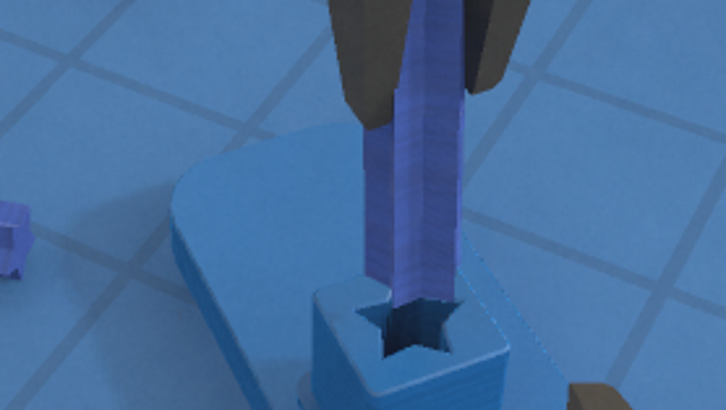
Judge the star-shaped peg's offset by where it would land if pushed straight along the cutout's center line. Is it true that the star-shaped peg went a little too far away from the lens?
No

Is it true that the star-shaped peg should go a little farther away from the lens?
Yes

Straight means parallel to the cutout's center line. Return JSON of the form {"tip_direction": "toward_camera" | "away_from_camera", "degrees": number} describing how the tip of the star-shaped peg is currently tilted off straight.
{"tip_direction": "toward_camera", "degrees": 11}

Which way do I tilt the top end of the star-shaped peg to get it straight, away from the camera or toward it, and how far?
Toward the camera, 11 degrees

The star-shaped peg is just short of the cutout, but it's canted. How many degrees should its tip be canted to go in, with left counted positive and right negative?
+3°

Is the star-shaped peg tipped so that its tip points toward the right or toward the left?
Its tip points toward the right.

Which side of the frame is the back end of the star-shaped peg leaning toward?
Left
